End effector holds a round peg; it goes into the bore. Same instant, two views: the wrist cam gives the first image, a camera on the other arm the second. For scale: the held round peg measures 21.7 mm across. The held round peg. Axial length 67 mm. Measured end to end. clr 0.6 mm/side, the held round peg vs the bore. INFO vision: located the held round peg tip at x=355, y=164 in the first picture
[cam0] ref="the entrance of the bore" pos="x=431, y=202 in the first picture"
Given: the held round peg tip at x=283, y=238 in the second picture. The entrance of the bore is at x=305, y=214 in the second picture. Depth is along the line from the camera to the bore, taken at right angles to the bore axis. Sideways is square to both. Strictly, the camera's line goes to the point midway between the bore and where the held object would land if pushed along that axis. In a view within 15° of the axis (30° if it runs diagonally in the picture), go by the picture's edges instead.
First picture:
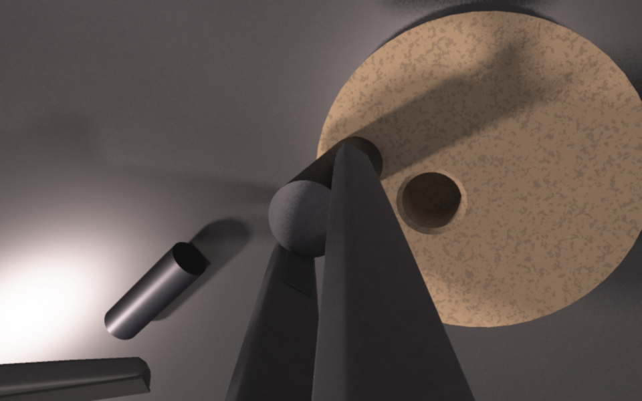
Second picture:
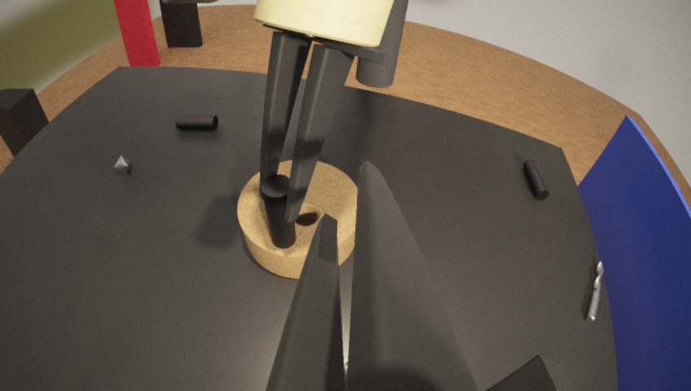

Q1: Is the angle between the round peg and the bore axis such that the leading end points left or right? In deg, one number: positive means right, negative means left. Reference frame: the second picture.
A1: -1
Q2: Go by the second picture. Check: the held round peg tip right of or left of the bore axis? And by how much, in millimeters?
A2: left, 21.6 mm
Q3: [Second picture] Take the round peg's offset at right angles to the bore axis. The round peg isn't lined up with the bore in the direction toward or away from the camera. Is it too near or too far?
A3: Too near
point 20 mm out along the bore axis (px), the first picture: x=428, y=218
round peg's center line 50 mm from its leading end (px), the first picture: x=323, y=201
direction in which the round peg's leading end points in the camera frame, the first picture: [0.26, -0.29, 0.92]
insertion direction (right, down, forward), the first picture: [0.25, -0.28, 0.93]
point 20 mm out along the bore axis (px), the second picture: x=304, y=200
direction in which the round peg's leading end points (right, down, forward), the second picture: [-0.09, 0.64, 0.76]
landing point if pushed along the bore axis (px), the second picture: x=283, y=239
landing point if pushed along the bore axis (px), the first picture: x=356, y=163
